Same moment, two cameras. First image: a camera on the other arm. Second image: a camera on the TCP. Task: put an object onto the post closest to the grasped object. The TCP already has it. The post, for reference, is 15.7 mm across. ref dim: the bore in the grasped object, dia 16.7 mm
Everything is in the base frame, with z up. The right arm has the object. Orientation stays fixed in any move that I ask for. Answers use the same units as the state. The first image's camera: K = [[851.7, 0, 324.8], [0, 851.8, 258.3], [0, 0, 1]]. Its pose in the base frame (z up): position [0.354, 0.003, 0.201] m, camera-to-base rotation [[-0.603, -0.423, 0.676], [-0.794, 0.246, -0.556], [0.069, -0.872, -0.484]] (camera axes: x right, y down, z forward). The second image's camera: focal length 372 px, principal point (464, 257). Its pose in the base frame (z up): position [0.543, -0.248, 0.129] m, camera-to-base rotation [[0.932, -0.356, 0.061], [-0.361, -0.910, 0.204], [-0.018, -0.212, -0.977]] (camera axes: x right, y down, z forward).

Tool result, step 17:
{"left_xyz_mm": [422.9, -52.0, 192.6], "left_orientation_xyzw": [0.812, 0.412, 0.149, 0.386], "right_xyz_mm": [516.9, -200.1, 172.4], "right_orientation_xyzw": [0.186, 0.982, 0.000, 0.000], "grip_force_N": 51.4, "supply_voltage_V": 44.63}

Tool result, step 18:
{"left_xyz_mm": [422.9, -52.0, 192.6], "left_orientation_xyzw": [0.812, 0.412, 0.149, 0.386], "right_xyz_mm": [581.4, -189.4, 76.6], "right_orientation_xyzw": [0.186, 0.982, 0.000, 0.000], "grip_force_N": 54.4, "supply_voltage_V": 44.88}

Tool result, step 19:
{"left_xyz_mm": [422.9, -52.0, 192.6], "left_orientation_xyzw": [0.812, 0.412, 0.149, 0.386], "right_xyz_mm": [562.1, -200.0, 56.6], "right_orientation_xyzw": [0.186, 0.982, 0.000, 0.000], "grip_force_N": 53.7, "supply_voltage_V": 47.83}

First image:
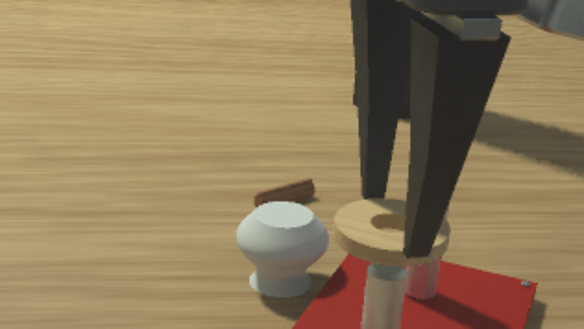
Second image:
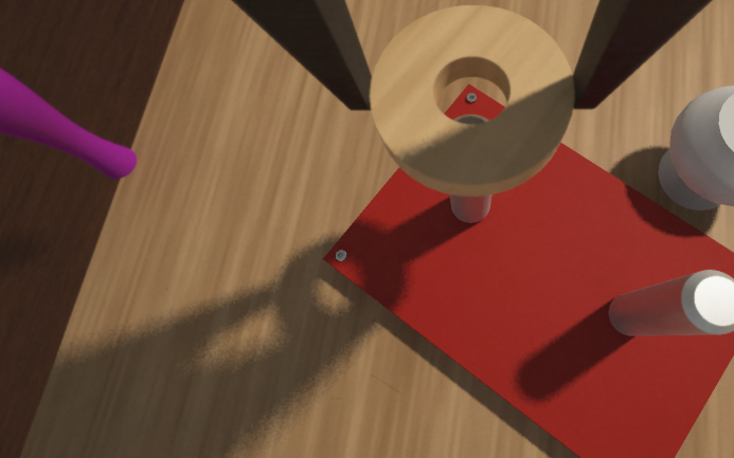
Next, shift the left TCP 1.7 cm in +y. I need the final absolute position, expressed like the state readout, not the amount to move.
[422.9, -35.0, 192.6]
